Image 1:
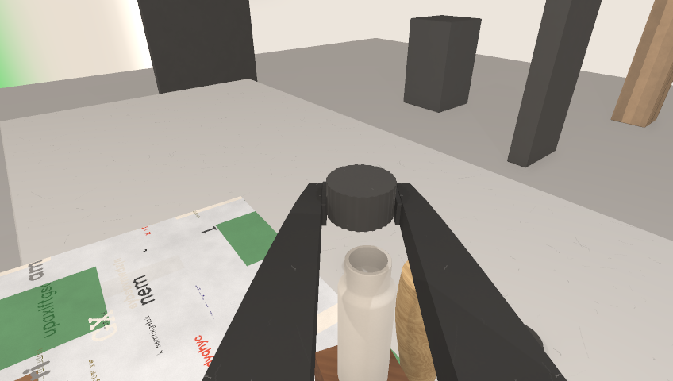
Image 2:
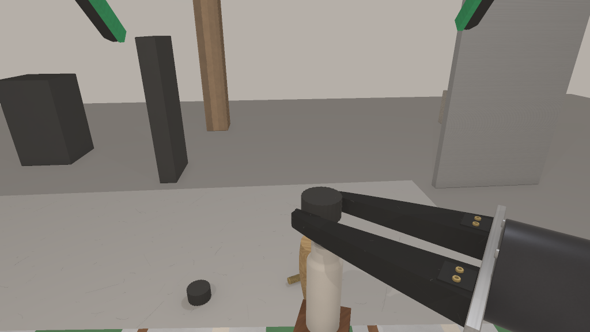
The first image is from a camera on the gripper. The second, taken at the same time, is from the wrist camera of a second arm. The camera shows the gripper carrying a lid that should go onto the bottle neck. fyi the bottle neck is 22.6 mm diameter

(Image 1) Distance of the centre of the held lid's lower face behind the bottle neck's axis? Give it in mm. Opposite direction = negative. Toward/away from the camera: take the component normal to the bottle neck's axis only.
2
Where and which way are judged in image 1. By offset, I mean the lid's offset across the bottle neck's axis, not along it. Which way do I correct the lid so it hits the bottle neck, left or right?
right
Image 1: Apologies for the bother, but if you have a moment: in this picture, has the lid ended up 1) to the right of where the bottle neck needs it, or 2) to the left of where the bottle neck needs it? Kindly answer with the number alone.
2
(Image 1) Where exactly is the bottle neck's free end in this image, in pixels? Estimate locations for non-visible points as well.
[368, 259]
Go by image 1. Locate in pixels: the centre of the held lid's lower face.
[360, 212]
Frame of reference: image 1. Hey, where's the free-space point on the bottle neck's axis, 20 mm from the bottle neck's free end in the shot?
[370, 224]
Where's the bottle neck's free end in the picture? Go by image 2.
[325, 241]
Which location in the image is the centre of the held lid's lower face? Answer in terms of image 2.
[321, 215]
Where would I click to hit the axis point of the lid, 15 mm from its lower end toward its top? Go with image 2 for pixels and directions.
[321, 197]
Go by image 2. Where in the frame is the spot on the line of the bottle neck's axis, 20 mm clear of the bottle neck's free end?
[326, 219]
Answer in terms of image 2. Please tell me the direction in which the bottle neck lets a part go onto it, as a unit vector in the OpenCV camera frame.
[0.00, 0.92, 0.38]
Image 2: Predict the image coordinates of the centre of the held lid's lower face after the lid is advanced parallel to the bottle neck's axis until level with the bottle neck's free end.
[320, 243]
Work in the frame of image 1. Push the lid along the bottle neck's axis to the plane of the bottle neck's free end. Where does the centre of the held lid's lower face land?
[358, 256]
